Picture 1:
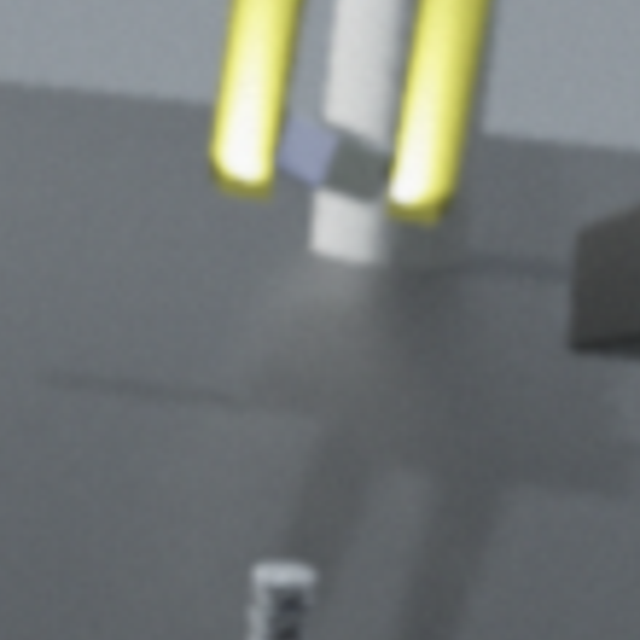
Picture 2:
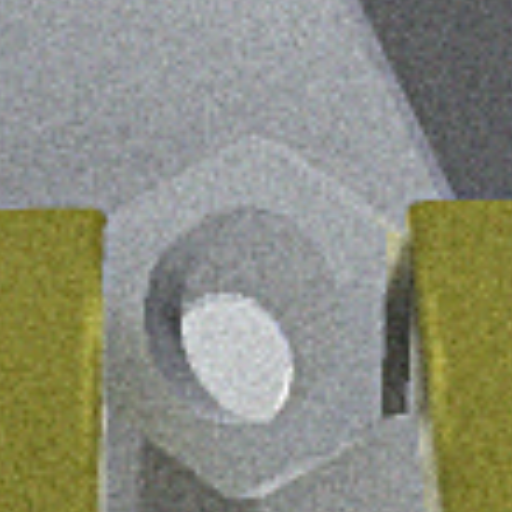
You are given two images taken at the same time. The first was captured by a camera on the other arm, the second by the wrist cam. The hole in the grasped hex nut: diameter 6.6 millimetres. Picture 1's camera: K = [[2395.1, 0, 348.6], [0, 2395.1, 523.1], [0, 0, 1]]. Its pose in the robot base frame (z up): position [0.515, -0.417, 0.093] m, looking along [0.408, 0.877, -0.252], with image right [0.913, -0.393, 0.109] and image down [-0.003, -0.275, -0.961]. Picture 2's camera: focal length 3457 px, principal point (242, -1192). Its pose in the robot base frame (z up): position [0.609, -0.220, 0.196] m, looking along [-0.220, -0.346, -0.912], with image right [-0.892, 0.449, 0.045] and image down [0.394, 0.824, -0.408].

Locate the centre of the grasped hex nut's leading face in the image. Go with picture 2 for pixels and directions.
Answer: (274, 316)
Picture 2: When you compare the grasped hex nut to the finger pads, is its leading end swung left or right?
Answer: Right
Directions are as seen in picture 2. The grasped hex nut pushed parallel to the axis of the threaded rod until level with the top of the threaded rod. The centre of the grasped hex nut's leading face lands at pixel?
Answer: (228, 324)
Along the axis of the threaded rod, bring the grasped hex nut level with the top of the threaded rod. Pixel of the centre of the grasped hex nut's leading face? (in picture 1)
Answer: (283, 576)
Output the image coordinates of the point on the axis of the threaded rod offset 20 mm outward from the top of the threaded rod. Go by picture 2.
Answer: (246, 368)
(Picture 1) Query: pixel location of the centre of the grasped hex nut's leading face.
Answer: (325, 185)
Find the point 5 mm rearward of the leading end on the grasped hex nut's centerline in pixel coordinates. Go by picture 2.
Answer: (241, 314)
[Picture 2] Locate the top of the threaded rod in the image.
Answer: (225, 367)
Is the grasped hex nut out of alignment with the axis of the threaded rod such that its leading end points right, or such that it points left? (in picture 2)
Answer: Right
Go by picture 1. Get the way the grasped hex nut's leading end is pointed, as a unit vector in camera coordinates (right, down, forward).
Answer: [-0.37, 0.89, 0.25]
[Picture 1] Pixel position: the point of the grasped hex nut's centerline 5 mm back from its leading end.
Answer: (345, 133)
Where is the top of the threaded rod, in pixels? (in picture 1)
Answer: (286, 572)
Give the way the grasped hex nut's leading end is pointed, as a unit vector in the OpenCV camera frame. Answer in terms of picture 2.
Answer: [0.22, 0.40, 0.89]
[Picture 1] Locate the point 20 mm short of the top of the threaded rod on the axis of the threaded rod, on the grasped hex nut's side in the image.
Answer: (308, 366)
